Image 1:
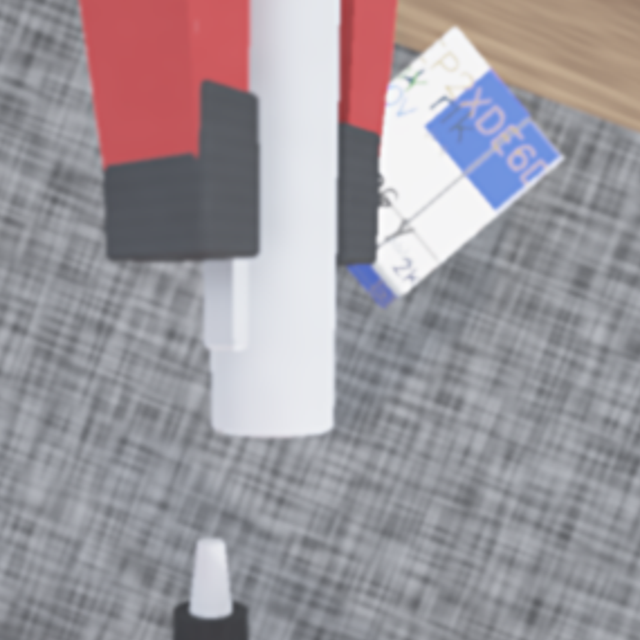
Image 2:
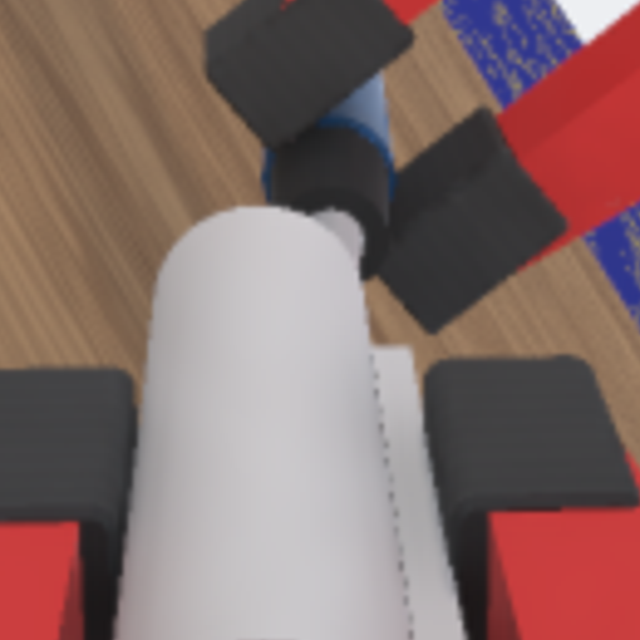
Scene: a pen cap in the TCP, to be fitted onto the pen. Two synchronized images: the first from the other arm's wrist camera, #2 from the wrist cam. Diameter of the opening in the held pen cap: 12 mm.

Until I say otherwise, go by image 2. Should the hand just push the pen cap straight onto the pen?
Not yet. Move the pen cap 0.55 cm right and 0.52 cm away from the camera. Then push it straight on.
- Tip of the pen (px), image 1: (210, 541)
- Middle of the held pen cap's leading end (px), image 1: (272, 427)
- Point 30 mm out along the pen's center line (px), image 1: (210, 295)
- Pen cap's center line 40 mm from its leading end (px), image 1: (272, 77)
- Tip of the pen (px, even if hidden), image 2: (333, 286)
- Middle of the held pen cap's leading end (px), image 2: (258, 302)
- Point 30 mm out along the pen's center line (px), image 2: (341, 491)
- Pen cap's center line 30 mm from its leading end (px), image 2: (262, 541)
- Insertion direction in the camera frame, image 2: [0.01, -0.23, 0.97]
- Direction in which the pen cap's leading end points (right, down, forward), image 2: [-0.02, -0.23, 0.97]
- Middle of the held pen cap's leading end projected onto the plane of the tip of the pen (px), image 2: (262, 223)
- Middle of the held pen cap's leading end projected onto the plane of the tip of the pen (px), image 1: (270, 539)
